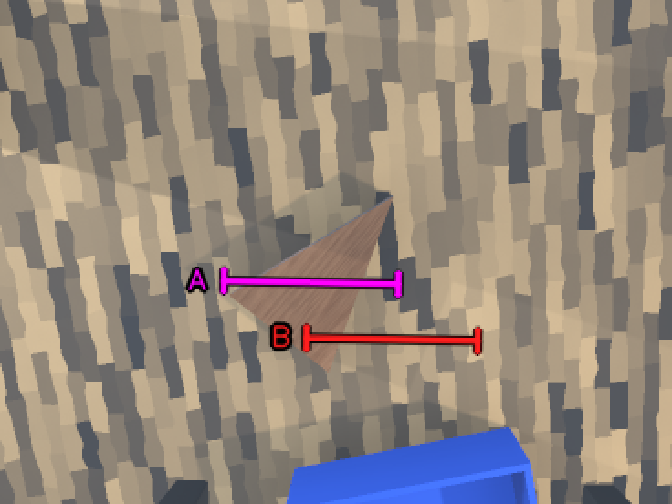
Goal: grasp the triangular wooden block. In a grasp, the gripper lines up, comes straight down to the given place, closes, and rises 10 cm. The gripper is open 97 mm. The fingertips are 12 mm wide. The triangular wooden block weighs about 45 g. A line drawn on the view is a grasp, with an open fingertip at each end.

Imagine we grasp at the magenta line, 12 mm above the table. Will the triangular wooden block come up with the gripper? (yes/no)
yes
